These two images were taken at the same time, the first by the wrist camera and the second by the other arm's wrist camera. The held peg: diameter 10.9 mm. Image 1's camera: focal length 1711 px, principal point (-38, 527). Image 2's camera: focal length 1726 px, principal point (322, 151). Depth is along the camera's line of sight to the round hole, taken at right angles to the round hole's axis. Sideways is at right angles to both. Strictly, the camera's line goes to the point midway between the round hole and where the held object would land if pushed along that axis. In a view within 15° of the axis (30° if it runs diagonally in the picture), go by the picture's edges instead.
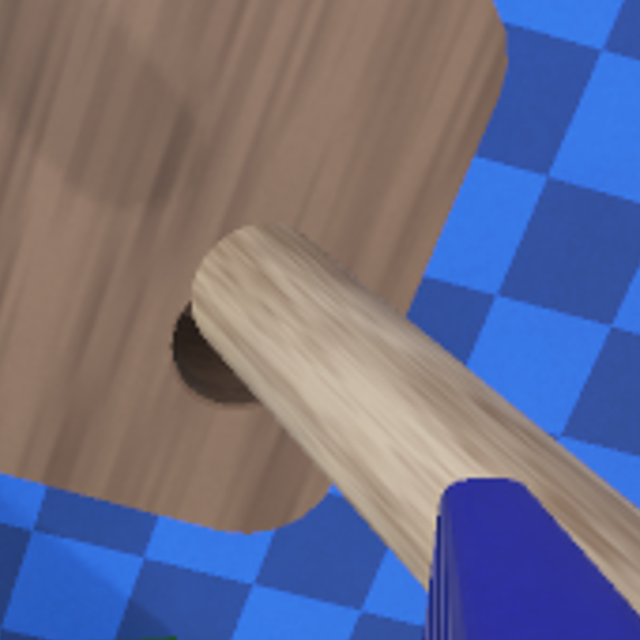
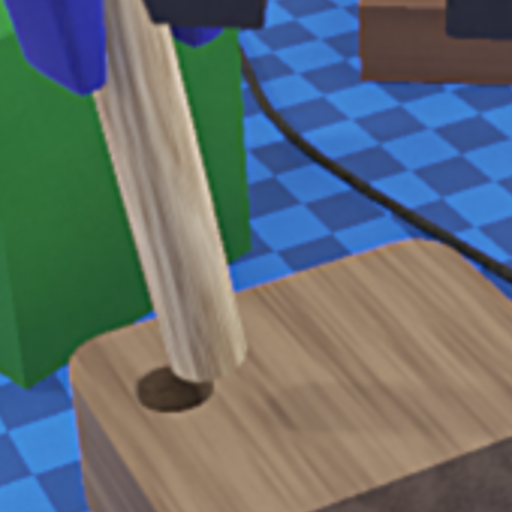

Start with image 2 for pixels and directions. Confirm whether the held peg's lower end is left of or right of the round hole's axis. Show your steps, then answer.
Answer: Tip at (208, 353), round hole at (174, 386)
Gap along the axis ≈ 9.9 mm
Pushed straight in, it lands at (212, 409)
Its miss has a component of 36.0 px right
Scale that way ≈ 6.97 px/mm
Offset = 36.0 / 6.97 = 5.2 mm
Final answer: right
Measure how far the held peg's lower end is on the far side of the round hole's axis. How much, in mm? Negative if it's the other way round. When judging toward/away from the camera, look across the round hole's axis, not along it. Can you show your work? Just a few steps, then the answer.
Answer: Image 2: tip at (208, 353), round hole at (174, 386)
Image 1: tip at (259, 291), round hole at (239, 344)
Let g be the gap along the axis, d the offset away from image 2's camera, and s the offset to the right in image 2
s ≈ 5.2 mm
In image 2 it looks 4.0 mm out along the axis: 0.79 g + 0.61 d - 0.01 s = 4.0
In image 1 it looks 2.9 mm across the axis (right is positive): -0.88 d - 0.47 s = 2.9
Solving: g = 9.8 mm, d = -6.1 mm
Final answer: -6.1
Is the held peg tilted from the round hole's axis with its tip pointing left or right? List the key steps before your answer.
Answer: Tip at (208, 353)
50 mm back along its center line: (130, 61)
If it were straight, that would be at (182, 33)
The difference has a component of 53.6 px left
At about 8.11 px/mm, that's 53.6 / 8.11 = 6.6 mm
Its back end leans asin(6.6 / 50) = 8° that way, so its tip points right
Final answer: right
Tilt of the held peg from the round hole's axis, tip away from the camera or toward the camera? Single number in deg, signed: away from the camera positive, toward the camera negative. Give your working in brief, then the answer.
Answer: If it were straight, the held peg would be seen about 53° from end-on
It's seen about 48° from end-on
Its back end leans 53 - 48 = 5° toward the camera, so its tip points away from the camera
Final answer: +5
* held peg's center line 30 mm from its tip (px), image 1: (415, 443)
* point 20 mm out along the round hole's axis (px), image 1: (279, 438)
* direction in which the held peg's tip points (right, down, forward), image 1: [-0.17, -0.43, 0.88]
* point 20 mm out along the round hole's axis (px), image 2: (163, 272)
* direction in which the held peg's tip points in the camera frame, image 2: [0.15, 0.79, 0.60]
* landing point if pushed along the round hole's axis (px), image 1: (240, 253)
